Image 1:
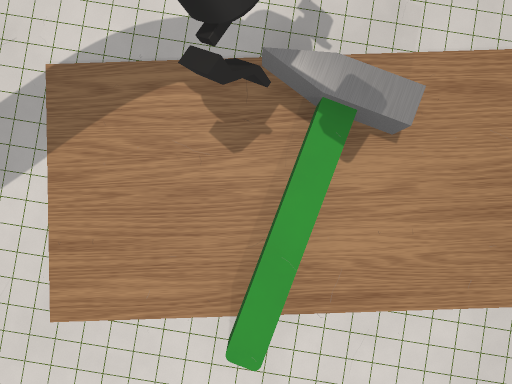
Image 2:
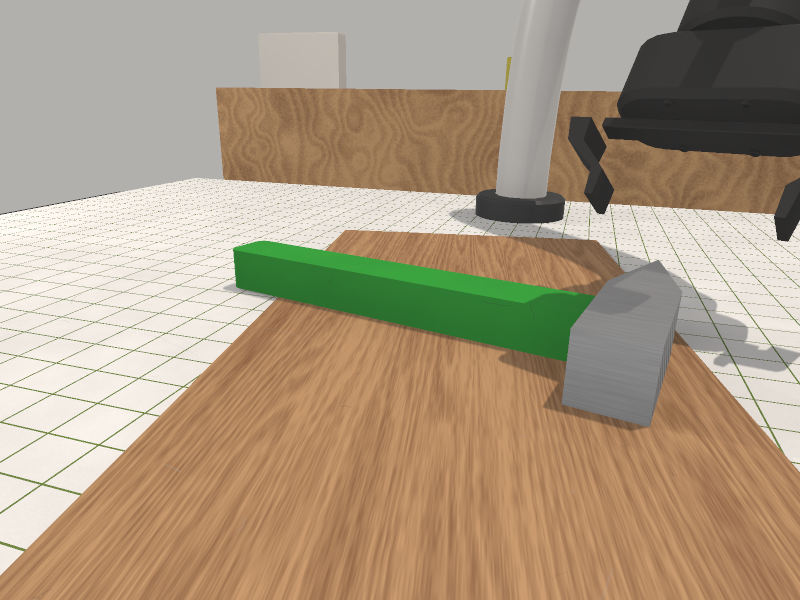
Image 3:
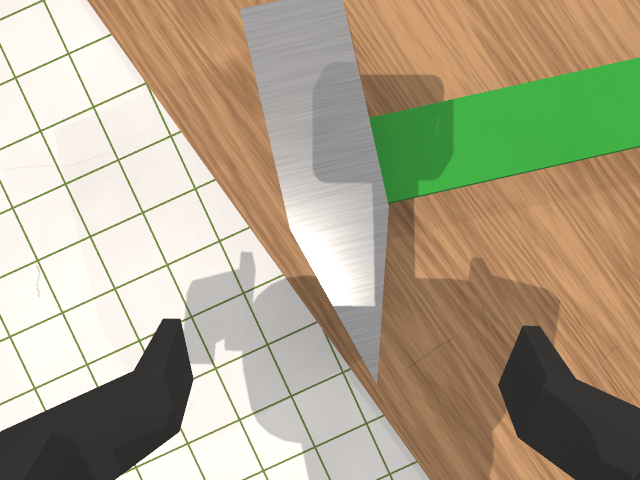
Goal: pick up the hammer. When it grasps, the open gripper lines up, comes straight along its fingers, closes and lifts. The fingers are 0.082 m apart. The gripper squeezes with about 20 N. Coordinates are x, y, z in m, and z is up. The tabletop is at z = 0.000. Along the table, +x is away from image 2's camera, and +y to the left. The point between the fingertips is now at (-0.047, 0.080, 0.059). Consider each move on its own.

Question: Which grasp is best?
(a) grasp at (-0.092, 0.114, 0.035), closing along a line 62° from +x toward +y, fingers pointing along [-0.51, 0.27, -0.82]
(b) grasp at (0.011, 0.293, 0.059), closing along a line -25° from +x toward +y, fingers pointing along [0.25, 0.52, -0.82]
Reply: (a)
